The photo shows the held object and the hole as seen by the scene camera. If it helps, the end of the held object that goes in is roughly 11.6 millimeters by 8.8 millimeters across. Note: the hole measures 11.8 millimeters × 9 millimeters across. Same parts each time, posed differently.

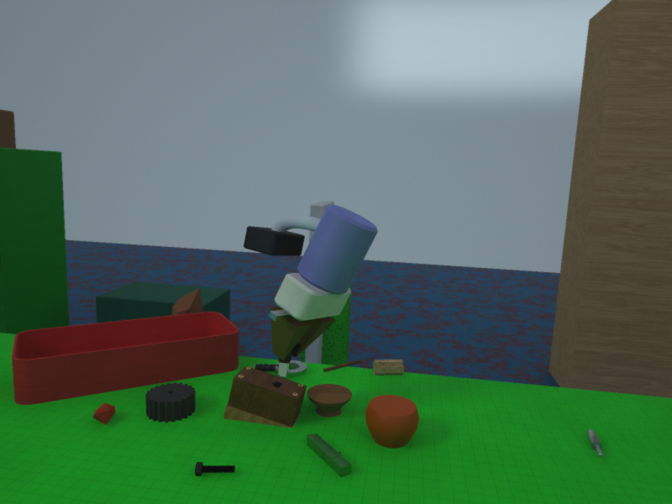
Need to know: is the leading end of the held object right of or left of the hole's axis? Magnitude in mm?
right, 4 mm
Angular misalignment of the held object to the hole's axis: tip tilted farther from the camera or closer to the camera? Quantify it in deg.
closer, 2 degrees
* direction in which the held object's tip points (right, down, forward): [-0.08, 0.98, 0.16]

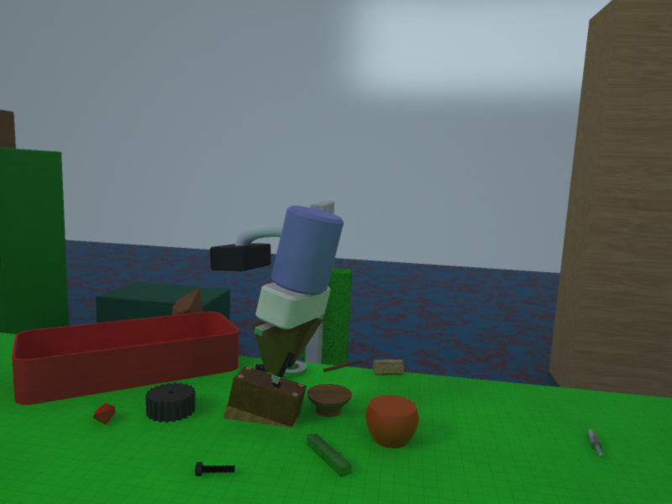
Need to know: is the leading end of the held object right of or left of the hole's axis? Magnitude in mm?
left, 2 mm
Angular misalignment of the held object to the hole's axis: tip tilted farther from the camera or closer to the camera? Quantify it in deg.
farther, 31 degrees
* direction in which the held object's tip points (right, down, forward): [-0.25, 0.70, 0.67]

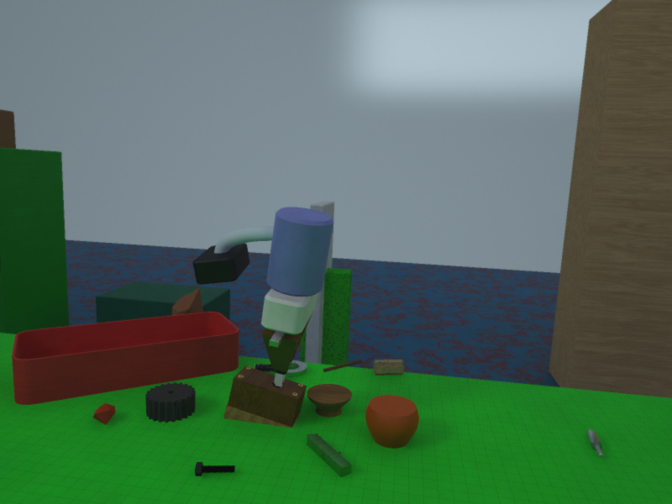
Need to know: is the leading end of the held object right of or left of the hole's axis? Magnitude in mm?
right, 2 mm
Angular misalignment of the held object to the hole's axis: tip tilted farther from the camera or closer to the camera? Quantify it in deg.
farther, 6 degrees
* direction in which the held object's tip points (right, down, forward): [-0.16, 0.94, 0.29]

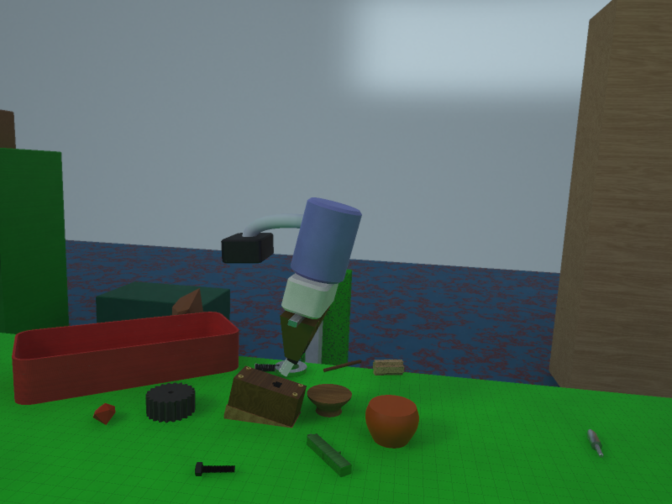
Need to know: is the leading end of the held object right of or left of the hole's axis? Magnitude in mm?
right, 3 mm
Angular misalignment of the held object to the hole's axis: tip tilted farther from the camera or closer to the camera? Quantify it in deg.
closer, 11 degrees
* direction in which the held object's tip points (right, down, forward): [-0.52, 0.85, -0.02]

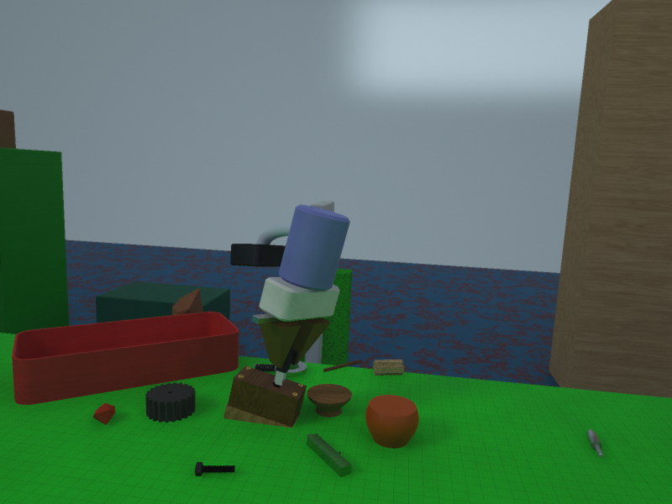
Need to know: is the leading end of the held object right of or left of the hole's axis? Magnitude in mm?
right, 2 mm
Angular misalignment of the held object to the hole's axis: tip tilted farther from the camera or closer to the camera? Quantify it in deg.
farther, 3 degrees
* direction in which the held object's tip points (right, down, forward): [-0.21, 0.95, 0.25]
